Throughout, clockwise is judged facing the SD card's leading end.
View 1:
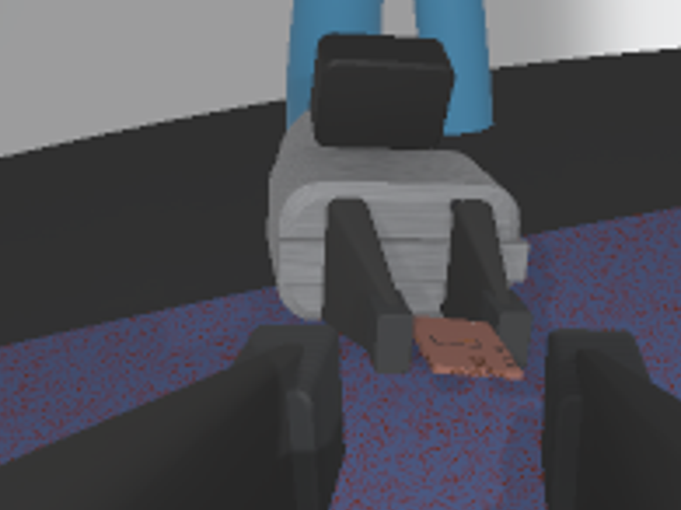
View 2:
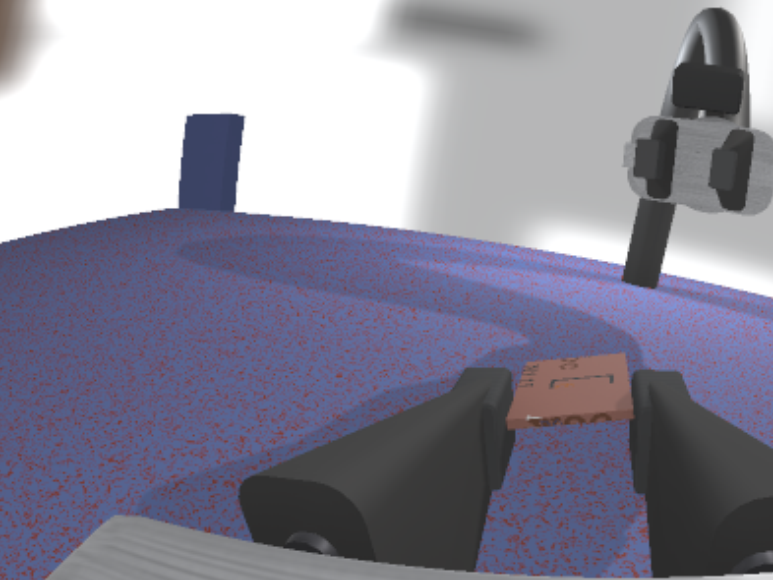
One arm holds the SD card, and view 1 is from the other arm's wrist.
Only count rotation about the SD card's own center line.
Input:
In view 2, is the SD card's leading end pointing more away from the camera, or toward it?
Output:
Away

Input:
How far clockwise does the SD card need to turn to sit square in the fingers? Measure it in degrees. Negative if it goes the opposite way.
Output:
-6.7
